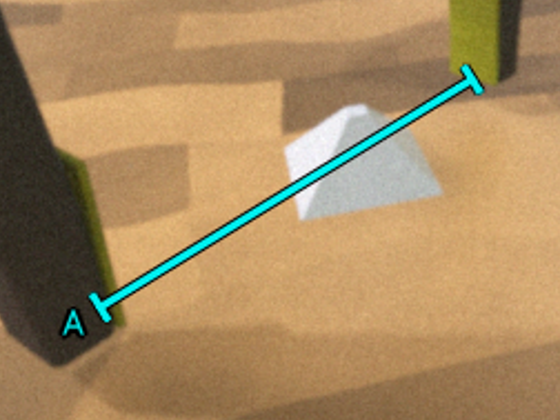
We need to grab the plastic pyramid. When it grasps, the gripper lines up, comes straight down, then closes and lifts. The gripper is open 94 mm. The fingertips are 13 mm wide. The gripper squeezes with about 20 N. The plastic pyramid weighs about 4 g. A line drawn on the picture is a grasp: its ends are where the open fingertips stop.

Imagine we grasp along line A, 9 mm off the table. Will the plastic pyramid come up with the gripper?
No
